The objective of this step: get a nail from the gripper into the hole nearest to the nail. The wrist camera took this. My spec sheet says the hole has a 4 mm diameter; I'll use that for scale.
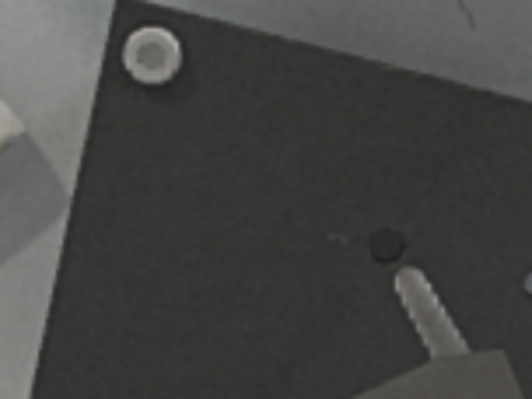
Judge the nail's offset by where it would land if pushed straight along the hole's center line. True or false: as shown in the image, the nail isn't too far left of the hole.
True

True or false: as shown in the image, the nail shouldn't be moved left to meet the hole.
False

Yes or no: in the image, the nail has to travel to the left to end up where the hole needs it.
Yes

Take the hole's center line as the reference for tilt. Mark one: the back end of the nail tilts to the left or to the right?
right

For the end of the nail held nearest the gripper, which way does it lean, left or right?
right

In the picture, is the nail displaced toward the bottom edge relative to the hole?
Yes

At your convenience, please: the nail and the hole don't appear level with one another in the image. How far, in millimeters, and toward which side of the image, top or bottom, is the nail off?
Toward the bottom, 1.5 mm

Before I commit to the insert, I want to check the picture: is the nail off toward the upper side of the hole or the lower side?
It's off toward the lower side in the picture.

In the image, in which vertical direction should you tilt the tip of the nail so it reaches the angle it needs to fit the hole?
Down

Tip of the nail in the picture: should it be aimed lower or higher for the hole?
lower
